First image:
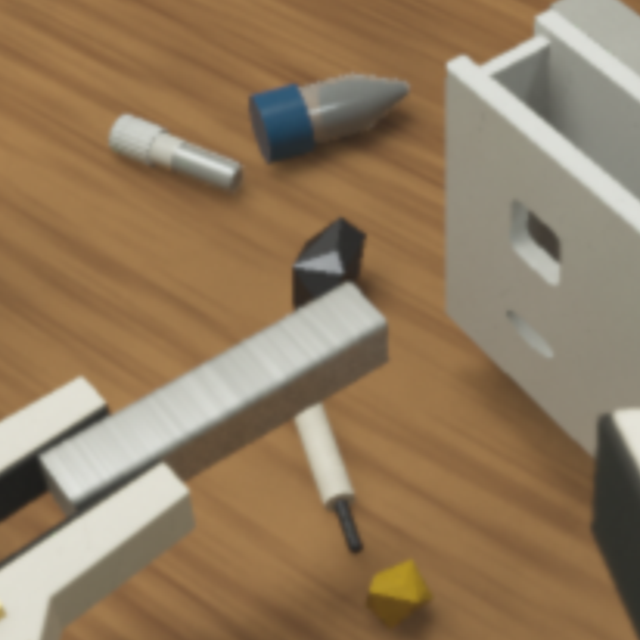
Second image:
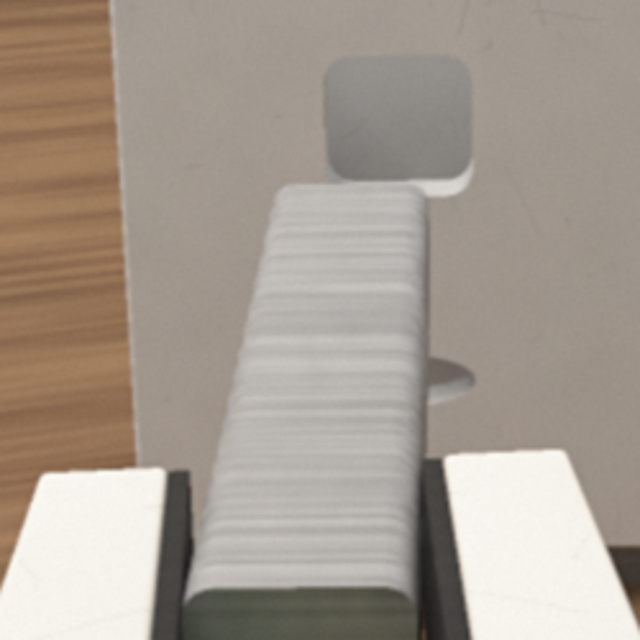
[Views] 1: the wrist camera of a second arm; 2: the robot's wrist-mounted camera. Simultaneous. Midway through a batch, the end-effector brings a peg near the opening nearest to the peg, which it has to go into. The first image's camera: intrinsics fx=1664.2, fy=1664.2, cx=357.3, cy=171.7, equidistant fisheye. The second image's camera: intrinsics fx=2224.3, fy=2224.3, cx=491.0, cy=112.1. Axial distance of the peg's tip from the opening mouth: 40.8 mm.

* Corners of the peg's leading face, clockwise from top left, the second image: [272, 184], [428, 183], [430, 327], [277, 329]
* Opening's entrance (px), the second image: [398, 126]
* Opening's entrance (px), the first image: [535, 242]
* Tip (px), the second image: [352, 257]
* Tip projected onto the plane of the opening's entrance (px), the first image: [525, 230]
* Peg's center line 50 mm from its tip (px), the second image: [320, 525]
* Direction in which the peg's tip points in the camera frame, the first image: [0.81, -0.44, 0.40]
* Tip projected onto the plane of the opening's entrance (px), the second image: [368, 117]
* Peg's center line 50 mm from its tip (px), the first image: [154, 446]
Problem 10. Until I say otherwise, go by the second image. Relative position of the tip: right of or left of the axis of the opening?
Left
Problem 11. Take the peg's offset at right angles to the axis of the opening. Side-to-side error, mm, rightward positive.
-3.3 mm
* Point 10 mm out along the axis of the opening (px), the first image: [497, 264]
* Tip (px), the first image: [367, 322]
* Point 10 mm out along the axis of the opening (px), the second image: [396, 156]
